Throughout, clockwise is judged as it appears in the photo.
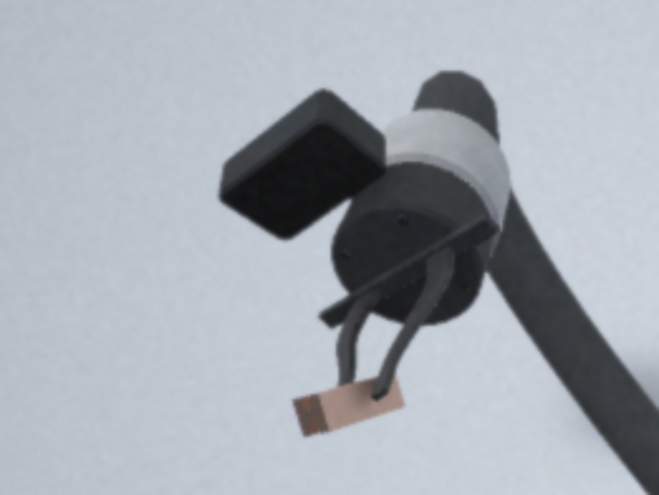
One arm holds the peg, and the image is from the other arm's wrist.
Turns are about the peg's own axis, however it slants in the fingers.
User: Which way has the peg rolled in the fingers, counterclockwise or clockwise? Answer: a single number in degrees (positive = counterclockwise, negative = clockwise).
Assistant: -13
